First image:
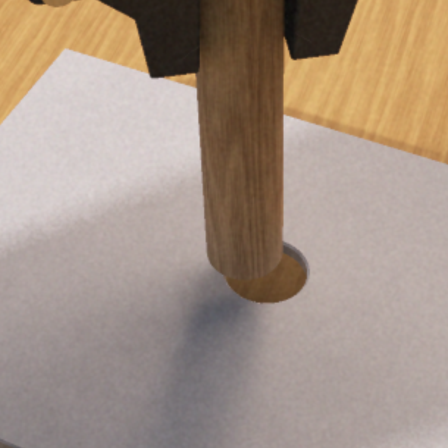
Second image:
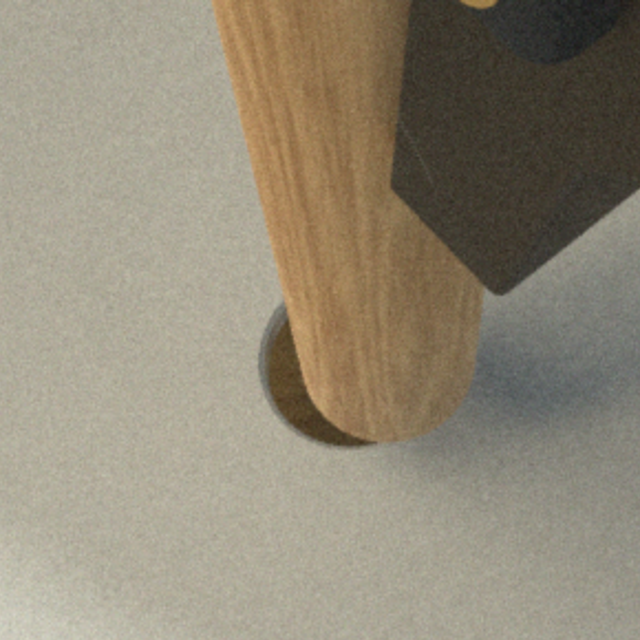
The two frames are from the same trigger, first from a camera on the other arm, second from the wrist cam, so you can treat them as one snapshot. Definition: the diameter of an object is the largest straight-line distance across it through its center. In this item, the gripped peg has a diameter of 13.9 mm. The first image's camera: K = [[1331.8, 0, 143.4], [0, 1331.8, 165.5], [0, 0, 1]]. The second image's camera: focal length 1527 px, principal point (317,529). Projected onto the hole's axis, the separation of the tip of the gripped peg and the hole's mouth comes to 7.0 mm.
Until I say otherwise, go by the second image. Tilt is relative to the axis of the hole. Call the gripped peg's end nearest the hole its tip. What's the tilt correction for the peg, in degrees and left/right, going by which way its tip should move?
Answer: 3.8° right

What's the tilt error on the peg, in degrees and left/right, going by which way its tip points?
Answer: 3.8° left

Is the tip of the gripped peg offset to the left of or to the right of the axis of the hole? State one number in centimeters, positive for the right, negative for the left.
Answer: 0.27

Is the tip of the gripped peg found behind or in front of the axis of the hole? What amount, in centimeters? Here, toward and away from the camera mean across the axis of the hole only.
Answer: in front, 0.36 cm

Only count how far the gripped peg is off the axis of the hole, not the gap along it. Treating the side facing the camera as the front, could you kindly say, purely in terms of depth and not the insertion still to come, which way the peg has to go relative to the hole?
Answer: Toward the back

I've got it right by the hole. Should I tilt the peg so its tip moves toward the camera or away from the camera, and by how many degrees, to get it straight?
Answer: Tip toward the camera, 1.6°
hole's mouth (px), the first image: (265,270)
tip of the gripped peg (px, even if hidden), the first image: (244,252)
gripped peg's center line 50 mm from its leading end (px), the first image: (238,49)
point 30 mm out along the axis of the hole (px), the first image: (271,153)
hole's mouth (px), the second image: (352,358)
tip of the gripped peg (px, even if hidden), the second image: (388,361)
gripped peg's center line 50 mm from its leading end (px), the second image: (370,48)
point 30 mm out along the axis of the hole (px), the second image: (301,218)
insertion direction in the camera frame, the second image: [0.13, 0.20, 0.97]
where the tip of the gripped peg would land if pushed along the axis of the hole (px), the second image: (395,386)
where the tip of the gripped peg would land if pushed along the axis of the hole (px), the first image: (243,277)
